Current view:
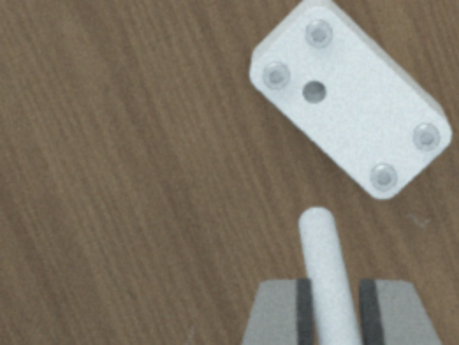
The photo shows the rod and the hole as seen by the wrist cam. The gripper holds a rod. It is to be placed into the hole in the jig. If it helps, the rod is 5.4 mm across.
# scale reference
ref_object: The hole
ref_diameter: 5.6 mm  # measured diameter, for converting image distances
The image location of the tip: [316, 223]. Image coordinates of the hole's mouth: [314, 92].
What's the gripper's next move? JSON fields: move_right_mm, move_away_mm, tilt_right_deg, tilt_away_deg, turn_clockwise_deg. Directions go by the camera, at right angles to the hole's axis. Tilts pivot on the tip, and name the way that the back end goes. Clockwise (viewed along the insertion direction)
{"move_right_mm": 0.9, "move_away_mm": 5.6, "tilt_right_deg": -4, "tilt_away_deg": -6, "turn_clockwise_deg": 0}
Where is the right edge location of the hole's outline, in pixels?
[326, 91]
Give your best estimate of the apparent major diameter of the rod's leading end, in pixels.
35 px
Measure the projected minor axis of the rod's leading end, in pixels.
31 px
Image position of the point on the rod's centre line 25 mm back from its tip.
[336, 321]
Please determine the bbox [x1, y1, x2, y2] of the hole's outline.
[302, 80, 326, 103]
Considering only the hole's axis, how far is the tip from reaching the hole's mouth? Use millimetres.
83.3 mm
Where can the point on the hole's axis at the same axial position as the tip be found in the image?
[324, 257]
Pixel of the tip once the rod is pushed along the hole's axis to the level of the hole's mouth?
[309, 68]
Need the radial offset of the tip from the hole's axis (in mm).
5.7 mm
